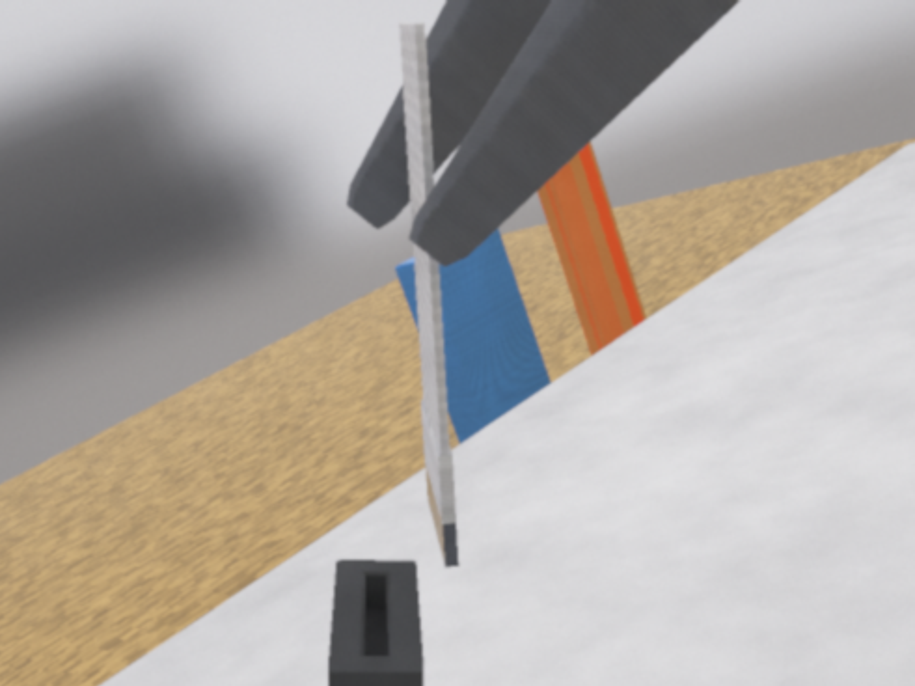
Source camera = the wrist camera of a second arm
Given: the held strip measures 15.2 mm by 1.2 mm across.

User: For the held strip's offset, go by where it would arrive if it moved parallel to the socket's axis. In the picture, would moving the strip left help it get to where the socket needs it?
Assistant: Yes
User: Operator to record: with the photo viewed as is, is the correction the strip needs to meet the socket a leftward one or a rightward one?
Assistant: Leftward
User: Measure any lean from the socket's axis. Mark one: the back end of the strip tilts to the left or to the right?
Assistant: left
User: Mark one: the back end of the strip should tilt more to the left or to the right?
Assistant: right
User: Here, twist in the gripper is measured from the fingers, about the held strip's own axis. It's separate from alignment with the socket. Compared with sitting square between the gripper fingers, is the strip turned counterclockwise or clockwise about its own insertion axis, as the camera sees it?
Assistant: Clockwise
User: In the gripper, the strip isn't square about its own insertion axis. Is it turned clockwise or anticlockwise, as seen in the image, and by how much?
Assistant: clockwise, 14°
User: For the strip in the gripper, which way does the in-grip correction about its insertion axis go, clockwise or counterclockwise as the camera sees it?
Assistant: counterclockwise
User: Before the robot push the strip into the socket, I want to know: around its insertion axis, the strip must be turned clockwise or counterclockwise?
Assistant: Clockwise
